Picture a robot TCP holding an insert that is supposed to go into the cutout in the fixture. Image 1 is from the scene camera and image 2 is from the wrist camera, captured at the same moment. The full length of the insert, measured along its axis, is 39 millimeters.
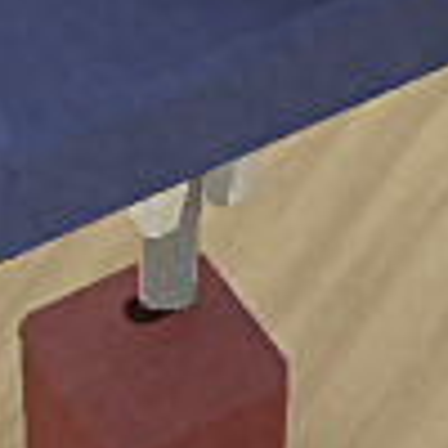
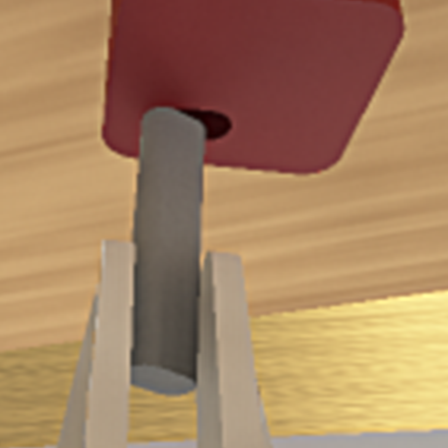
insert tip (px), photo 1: x=166, y=294
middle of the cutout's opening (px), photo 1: x=151, y=305
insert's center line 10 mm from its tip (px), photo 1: x=168, y=253
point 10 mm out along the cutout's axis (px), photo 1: x=151, y=265
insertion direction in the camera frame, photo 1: [0.01, 0.53, 0.85]
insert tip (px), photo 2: x=173, y=126
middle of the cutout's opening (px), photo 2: x=197, y=124
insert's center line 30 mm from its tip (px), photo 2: x=162, y=311
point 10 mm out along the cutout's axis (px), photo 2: x=197, y=180
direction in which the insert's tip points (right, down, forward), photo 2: [0.09, -0.81, 0.58]
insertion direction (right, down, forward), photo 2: [0.05, -0.82, 0.58]
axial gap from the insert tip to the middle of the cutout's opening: 0.3 mm
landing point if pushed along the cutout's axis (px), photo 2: x=173, y=124
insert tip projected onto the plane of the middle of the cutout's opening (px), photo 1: x=166, y=295
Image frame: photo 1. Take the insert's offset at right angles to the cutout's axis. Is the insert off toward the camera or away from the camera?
away from the camera
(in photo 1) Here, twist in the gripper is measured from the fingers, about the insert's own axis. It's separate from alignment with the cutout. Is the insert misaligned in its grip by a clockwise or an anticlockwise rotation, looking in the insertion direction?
Clockwise
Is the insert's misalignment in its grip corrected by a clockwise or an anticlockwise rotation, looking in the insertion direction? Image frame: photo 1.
Anticlockwise
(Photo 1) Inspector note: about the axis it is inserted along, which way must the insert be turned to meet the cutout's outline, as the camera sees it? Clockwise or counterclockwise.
counterclockwise
